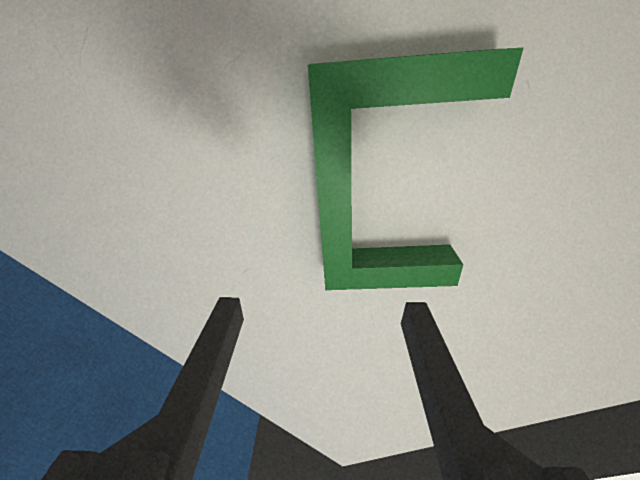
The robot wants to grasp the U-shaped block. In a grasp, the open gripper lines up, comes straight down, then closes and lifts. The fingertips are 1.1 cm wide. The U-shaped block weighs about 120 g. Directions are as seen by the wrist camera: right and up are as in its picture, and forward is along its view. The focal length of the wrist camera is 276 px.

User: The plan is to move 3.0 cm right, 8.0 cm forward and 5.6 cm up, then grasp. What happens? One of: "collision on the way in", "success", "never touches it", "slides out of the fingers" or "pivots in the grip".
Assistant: collision on the way in

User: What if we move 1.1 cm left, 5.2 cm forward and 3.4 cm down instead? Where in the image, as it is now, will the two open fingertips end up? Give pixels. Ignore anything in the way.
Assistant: (248, 347) and (352, 350)

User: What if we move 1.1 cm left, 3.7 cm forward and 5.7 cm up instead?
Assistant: (241, 172) and (357, 174)

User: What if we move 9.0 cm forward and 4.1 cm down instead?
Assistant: (279, 337) and (362, 339)
